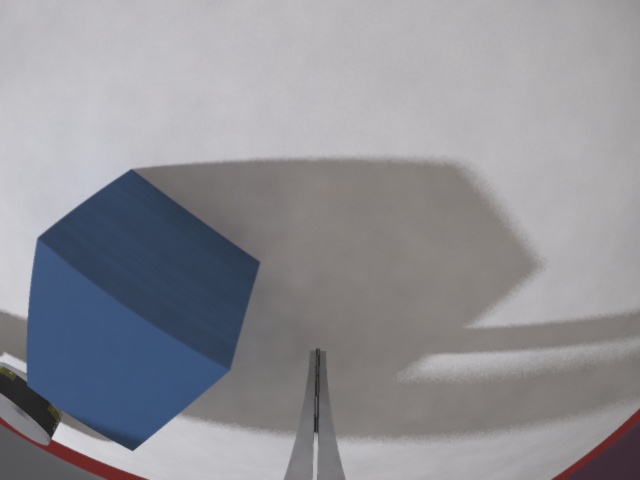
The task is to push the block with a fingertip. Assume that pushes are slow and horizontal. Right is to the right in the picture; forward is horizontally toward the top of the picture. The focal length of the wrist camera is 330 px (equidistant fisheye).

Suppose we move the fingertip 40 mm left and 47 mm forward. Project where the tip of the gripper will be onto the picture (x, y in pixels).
(203, 269)

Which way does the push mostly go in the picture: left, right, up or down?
left

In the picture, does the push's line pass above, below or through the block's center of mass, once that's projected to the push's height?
Above it

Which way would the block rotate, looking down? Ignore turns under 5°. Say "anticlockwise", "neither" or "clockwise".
anticlockwise

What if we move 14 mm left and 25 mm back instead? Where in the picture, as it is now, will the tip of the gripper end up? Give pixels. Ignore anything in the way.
(288, 391)
